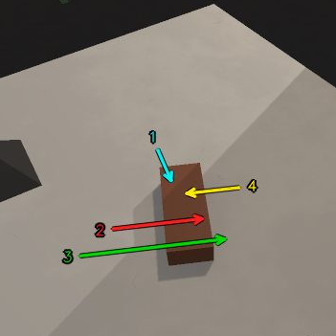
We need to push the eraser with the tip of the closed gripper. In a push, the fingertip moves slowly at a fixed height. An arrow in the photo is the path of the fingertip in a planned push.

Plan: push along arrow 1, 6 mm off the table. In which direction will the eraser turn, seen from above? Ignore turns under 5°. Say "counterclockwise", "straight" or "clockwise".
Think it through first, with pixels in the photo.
The push goes from (157, 150) to (171, 180).
In the photo, it goes mostly down.
The center of mass is at (185, 211).
The push's line passes through the center of mass.
Pushing down, through the center of mass, slides it with almost no turn.
Answer: straight
